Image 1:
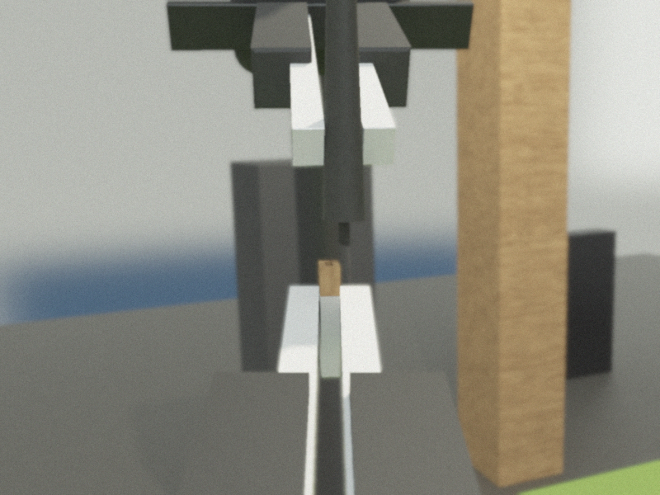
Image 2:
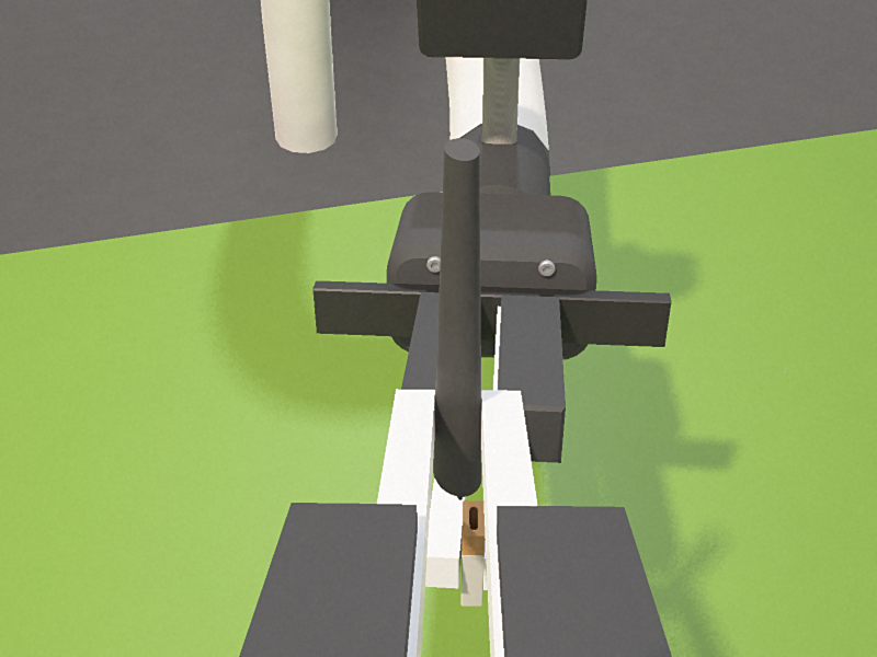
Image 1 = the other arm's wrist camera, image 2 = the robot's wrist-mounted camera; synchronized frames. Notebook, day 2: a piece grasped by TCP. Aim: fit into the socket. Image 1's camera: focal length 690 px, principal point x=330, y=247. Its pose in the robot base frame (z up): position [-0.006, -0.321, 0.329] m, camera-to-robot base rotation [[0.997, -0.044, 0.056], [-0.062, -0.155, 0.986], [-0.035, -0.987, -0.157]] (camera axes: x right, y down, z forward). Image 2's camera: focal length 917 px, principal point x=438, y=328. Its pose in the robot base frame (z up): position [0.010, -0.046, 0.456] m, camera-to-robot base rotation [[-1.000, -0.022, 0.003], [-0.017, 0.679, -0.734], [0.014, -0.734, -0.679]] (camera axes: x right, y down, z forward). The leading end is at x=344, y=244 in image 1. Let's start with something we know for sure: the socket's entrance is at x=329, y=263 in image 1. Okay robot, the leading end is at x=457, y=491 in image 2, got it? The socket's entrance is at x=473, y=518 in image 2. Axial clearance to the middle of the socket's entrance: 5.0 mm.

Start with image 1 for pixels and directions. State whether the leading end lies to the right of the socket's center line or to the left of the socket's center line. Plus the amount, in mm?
right, 3.7 mm
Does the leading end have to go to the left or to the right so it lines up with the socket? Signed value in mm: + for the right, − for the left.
-3.7
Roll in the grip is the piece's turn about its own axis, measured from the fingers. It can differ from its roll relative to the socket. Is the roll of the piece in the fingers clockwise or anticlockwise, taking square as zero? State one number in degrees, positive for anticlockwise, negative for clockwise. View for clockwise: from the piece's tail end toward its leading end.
20
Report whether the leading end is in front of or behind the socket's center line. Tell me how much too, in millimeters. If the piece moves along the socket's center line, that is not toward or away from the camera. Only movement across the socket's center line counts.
in front, 2.7 mm
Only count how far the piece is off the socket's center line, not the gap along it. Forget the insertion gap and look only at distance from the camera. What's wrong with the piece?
Too close to the camera.
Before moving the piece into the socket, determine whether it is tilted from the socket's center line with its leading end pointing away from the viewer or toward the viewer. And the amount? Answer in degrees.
0°
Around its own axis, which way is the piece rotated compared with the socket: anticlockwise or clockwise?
anticlockwise
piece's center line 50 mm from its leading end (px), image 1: x=341, y=24
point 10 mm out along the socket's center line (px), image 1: x=328, y=222
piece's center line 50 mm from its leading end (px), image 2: x=459, y=308
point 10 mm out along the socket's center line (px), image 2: x=474, y=488
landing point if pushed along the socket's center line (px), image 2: x=456, y=506
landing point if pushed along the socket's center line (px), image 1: x=344, y=265
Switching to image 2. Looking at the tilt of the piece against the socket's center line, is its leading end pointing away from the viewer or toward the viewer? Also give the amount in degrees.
0°
